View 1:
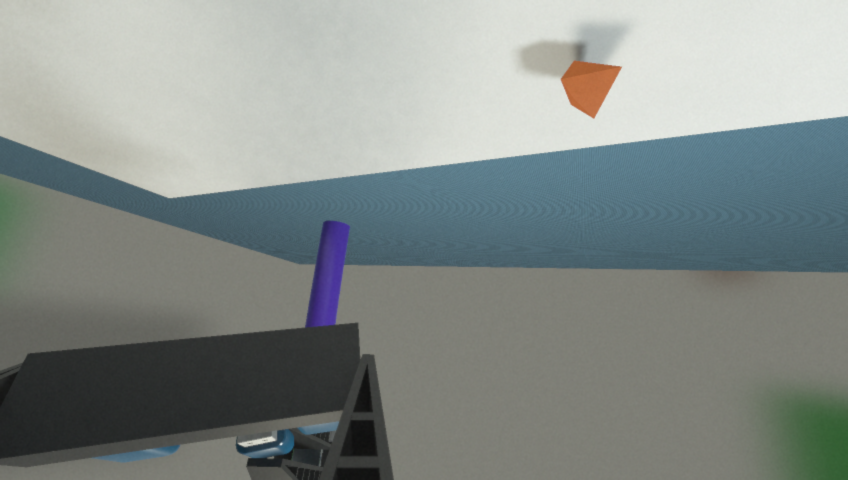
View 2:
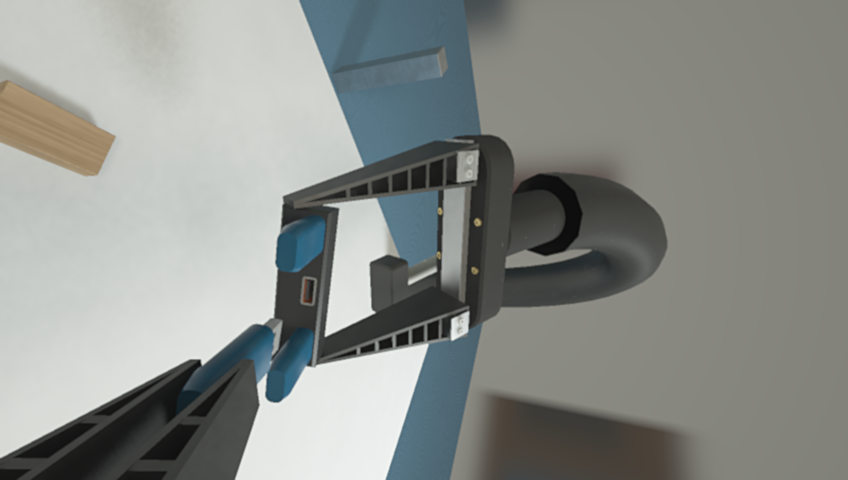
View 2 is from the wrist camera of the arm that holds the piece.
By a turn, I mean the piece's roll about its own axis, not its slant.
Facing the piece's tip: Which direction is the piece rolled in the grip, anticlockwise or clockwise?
Anticlockwise

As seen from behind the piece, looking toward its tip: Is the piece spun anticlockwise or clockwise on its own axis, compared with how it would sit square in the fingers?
Clockwise

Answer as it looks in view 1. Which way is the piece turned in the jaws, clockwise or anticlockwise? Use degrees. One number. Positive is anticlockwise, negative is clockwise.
13
